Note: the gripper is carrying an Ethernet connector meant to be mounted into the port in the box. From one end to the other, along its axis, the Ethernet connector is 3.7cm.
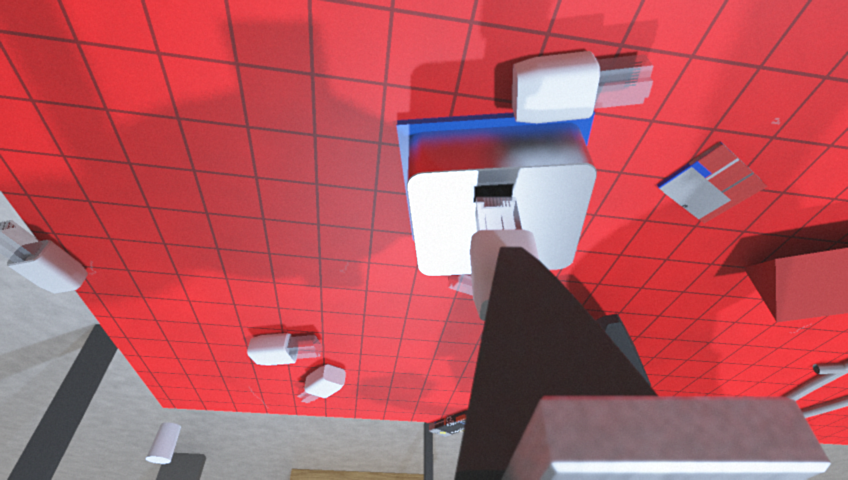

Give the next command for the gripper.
Turn the Ethernet connector 4 deg counterclockwise, as seen from its back end. Then push it straight in.
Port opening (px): [493, 193]
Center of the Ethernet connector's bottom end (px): [494, 205]
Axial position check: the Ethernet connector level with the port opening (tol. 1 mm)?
No
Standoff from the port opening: 5.4 mm
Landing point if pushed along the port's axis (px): [492, 193]
